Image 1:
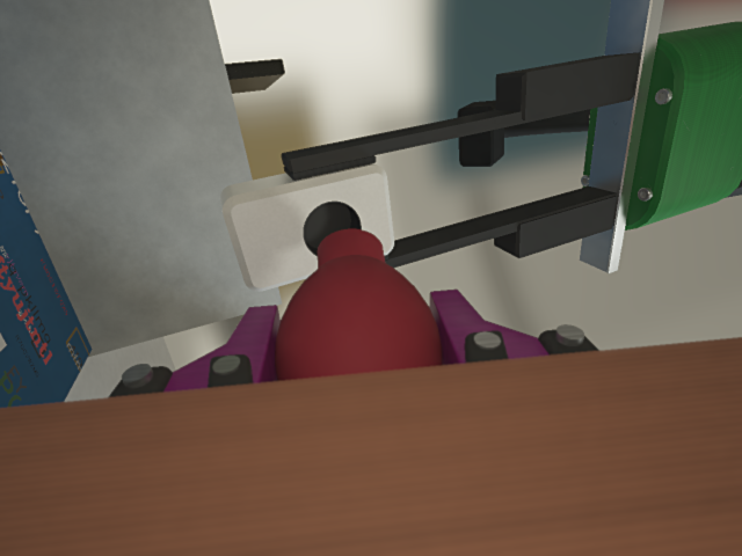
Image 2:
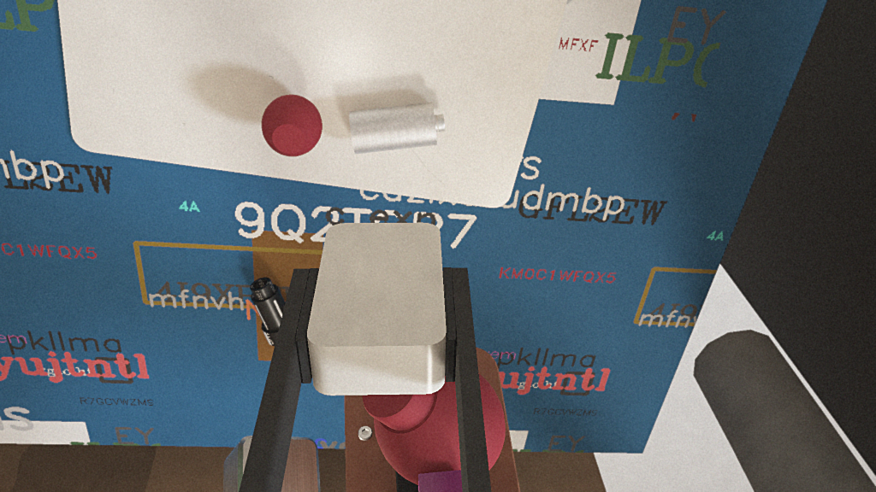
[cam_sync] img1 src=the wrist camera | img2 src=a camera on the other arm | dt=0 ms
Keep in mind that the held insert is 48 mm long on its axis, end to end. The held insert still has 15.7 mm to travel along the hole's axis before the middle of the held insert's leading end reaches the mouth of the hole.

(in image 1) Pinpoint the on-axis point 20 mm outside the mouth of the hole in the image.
(356, 254)
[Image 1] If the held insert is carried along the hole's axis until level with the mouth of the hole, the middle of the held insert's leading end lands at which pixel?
(332, 231)
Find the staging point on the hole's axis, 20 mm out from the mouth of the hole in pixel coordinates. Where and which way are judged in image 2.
(389, 398)
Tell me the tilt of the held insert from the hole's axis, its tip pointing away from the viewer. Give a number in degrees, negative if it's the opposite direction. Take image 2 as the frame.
-18
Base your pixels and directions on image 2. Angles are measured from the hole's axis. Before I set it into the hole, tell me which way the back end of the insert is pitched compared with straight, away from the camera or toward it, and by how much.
Away from the camera by 18°
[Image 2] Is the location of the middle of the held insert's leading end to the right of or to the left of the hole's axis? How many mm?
0.0 mm
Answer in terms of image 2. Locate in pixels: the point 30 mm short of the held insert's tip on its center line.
(443, 425)
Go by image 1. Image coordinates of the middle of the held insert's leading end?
(350, 249)
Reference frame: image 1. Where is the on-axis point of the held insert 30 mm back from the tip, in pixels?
(359, 359)
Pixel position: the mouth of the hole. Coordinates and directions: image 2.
(387, 340)
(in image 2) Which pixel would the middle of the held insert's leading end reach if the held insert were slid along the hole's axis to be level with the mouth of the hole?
(387, 340)
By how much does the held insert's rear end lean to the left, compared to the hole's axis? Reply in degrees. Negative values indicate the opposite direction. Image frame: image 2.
-30
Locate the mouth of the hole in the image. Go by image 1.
(333, 231)
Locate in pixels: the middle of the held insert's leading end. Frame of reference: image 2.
(388, 386)
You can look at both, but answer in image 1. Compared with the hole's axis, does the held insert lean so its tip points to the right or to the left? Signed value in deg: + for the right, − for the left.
13
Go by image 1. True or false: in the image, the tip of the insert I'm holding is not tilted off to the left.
True
